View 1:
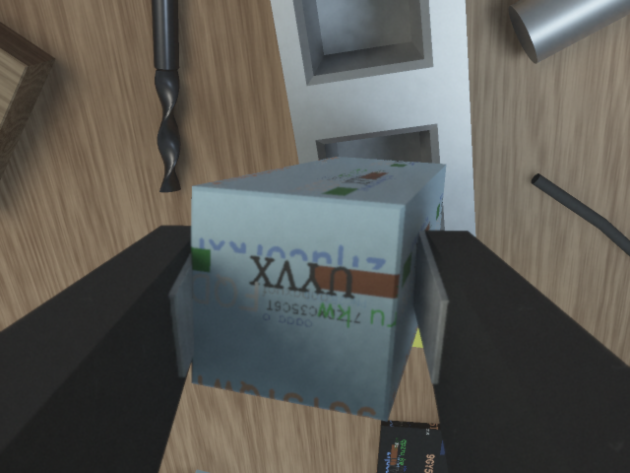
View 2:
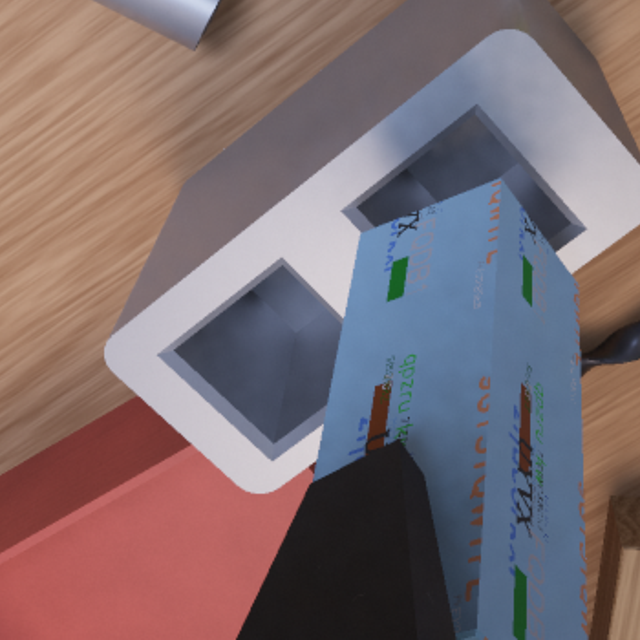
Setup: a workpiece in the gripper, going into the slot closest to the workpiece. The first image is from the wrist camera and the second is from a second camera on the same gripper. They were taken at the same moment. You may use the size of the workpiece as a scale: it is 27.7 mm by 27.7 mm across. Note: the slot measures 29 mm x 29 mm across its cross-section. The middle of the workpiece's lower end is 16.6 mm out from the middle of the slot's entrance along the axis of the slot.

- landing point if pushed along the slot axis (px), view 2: (467, 215)
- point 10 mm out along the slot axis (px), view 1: (383, 202)
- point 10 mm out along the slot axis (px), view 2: (466, 244)
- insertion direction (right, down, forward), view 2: [-0.03, -0.33, 0.94]
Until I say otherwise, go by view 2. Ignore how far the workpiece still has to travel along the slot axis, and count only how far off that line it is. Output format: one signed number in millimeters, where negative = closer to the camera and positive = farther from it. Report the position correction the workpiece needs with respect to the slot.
0.9
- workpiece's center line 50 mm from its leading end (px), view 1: (338, 257)
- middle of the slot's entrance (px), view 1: (382, 189)
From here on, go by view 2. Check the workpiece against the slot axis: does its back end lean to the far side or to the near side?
far side
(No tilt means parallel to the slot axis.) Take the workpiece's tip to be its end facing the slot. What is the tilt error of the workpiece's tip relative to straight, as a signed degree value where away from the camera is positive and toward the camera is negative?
-17°
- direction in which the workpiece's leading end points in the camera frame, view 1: [0.28, -0.18, 0.94]
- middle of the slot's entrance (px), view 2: (464, 219)
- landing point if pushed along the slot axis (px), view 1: (384, 191)
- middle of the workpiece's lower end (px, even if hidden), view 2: (470, 257)
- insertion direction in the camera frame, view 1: [0.08, -0.42, 0.90]
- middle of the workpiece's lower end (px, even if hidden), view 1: (386, 214)
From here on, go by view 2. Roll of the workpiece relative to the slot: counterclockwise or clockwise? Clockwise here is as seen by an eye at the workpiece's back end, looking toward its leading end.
clockwise
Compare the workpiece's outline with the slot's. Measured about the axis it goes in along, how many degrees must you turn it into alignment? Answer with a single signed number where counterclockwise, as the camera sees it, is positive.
+9 degrees
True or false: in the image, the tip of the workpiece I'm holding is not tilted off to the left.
True
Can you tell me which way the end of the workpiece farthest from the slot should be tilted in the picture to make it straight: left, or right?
Right
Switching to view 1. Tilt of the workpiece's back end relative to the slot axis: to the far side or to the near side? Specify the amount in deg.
near side, 15 degrees
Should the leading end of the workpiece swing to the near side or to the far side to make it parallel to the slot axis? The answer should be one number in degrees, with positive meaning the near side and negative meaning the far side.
15
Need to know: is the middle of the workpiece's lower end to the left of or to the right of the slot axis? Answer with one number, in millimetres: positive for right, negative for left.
0.5
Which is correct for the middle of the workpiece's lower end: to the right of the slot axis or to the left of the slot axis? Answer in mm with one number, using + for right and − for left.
0.5
